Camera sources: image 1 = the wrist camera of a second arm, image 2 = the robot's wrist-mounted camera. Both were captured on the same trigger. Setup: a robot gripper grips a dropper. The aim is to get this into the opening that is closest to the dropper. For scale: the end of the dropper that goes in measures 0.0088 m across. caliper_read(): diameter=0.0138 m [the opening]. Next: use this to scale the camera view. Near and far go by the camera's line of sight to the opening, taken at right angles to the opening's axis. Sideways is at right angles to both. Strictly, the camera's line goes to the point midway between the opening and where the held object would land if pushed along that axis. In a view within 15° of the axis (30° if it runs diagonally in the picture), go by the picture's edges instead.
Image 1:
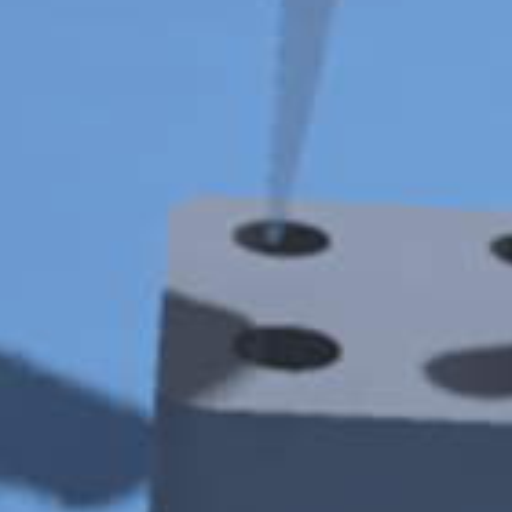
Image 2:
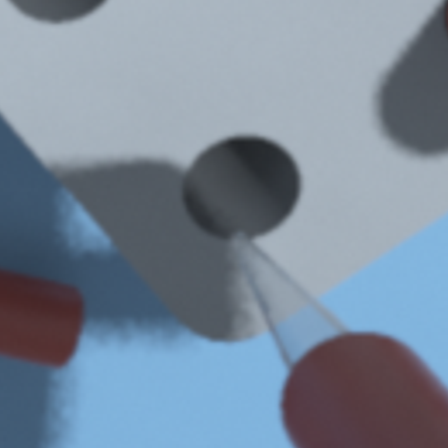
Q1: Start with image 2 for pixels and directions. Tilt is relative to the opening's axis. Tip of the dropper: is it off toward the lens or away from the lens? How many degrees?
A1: Away from the lens, 8.5°
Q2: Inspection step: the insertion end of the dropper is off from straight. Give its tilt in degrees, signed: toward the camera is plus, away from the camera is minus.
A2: -8.5°
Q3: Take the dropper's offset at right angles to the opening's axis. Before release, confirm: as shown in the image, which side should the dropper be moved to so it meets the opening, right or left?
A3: Right
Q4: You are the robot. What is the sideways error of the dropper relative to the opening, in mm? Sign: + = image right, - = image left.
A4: -3 mm
